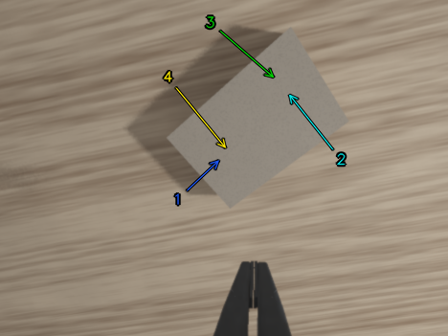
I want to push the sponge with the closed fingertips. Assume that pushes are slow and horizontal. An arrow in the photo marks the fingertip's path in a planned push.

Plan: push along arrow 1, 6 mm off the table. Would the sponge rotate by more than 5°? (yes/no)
no
